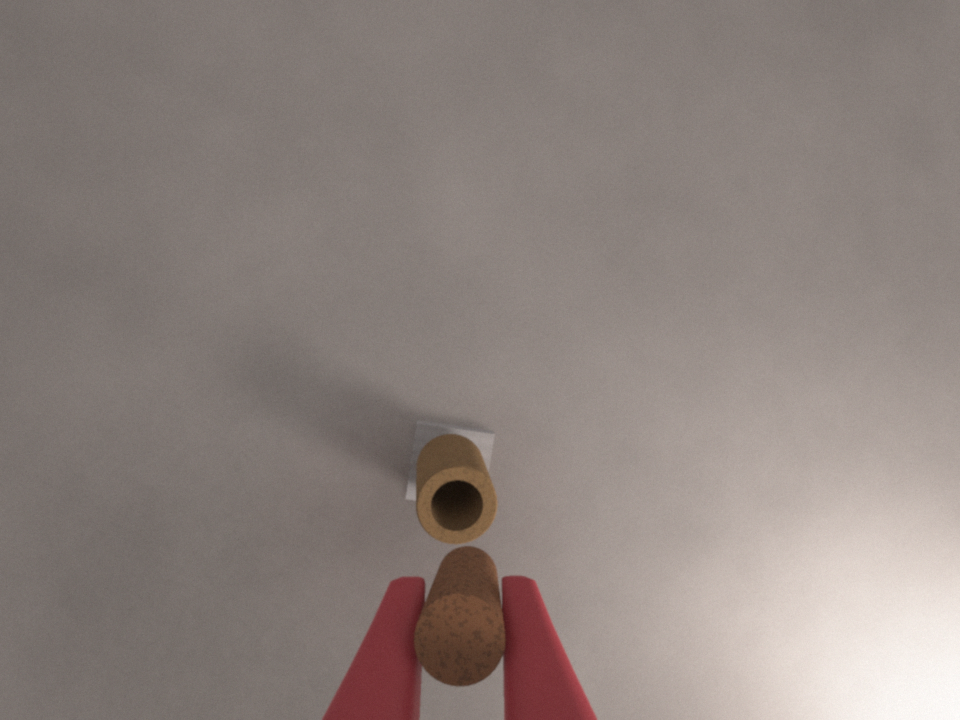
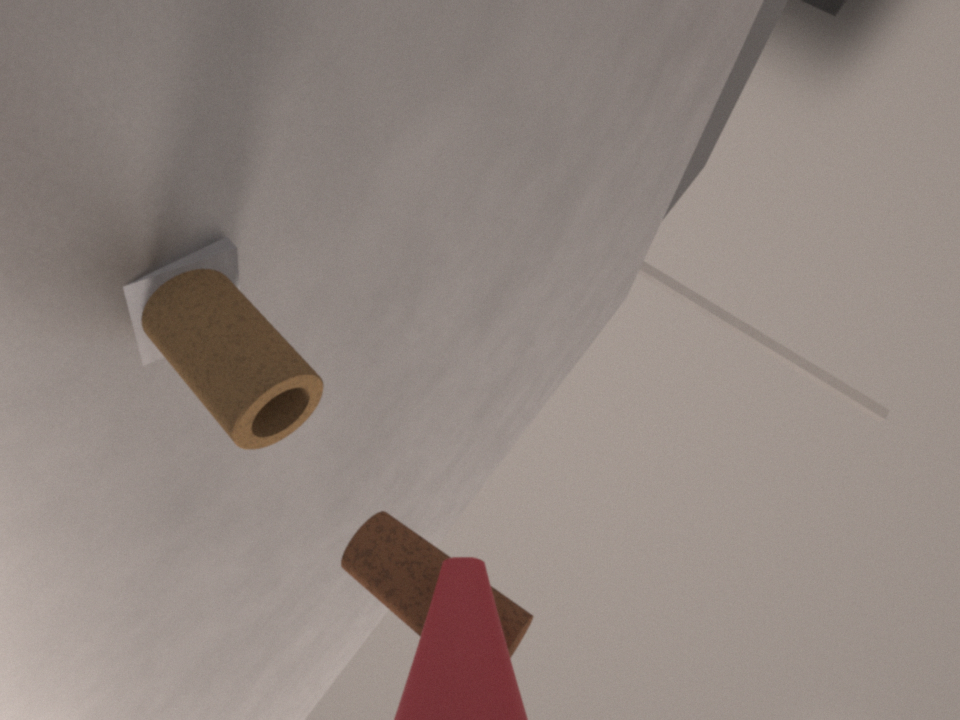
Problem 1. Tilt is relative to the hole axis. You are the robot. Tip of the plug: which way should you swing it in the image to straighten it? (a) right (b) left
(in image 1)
b

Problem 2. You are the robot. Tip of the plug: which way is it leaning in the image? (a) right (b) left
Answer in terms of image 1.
a

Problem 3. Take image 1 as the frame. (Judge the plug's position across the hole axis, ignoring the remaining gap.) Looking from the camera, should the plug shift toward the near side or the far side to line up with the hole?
Near side

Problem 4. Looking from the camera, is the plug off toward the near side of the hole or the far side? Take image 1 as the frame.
Far side

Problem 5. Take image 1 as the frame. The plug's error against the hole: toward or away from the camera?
Away

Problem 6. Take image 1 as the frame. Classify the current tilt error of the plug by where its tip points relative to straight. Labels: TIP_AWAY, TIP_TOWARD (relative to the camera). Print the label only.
TIP_AWAY

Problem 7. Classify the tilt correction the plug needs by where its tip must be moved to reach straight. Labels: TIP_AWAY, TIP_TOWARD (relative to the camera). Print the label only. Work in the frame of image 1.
TIP_TOWARD
